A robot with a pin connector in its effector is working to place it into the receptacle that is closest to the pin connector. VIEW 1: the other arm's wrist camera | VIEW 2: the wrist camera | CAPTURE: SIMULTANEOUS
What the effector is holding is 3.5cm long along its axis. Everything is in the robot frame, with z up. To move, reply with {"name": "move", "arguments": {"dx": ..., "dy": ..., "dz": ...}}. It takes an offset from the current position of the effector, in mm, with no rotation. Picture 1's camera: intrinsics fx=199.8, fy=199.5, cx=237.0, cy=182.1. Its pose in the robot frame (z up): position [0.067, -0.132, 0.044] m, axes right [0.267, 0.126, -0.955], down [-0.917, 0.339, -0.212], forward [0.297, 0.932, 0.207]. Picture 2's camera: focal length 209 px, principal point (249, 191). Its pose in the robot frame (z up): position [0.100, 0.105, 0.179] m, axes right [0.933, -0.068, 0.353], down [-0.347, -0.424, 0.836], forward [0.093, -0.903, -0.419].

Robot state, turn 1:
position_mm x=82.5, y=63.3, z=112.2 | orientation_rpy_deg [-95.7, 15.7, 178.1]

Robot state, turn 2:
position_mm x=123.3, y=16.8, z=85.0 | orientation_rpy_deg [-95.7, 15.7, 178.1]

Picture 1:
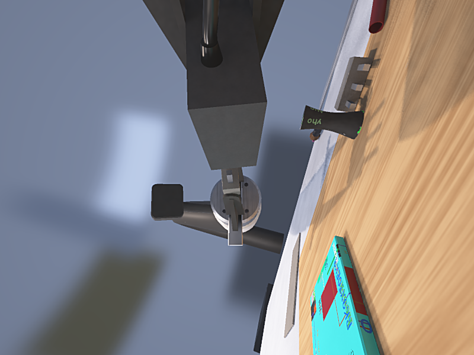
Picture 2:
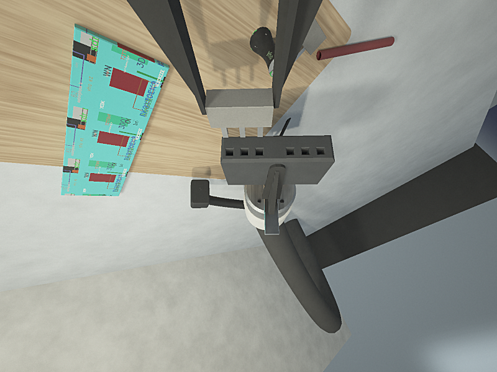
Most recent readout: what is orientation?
[-95.7, 15.7, 178.1]
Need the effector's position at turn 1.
x=82.5, y=63.3, z=112.2
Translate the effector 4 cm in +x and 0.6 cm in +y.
{"name": "move", "arguments": {"dx": 40.0, "dy": 6.0, "dz": 0.0}}
